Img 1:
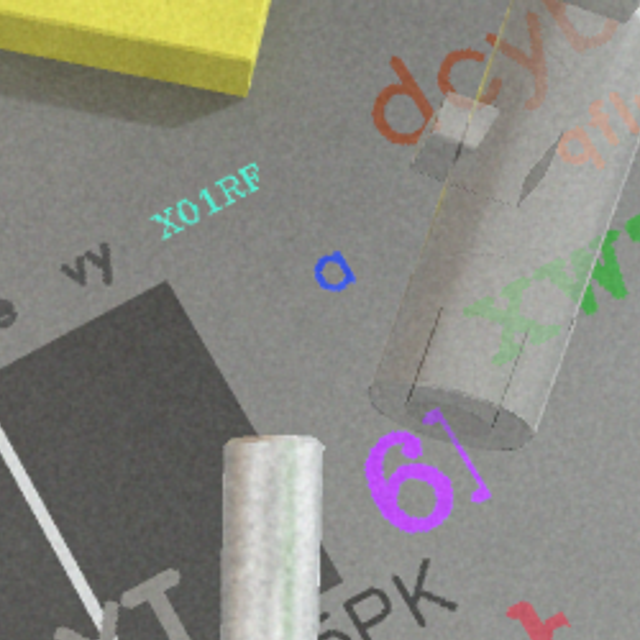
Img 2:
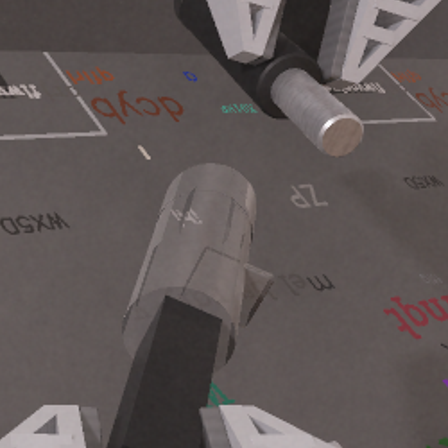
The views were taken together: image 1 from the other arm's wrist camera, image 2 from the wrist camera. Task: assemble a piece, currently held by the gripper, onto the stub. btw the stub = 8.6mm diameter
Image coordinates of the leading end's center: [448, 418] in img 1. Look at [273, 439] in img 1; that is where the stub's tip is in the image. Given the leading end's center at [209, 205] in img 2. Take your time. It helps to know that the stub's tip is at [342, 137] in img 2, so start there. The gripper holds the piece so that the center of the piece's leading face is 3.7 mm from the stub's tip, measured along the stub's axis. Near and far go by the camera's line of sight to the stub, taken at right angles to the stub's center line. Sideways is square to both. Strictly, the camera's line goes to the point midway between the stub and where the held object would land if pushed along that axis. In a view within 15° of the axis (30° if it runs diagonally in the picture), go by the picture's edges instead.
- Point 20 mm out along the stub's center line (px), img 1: [278, 199]
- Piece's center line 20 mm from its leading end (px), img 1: [516, 230]
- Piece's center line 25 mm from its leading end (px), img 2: [194, 267]
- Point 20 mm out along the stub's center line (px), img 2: [387, 180]
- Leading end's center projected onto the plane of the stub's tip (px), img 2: [204, 197]
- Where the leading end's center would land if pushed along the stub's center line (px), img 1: [446, 456]

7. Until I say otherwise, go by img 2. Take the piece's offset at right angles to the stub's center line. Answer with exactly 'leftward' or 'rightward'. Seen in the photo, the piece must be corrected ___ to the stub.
rightward

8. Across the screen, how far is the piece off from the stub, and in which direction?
25.6 mm to the left

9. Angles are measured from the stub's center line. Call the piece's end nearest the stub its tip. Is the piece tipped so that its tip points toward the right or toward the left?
Its tip points toward the right.

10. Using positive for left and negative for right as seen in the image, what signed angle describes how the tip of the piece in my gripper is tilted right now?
-15°
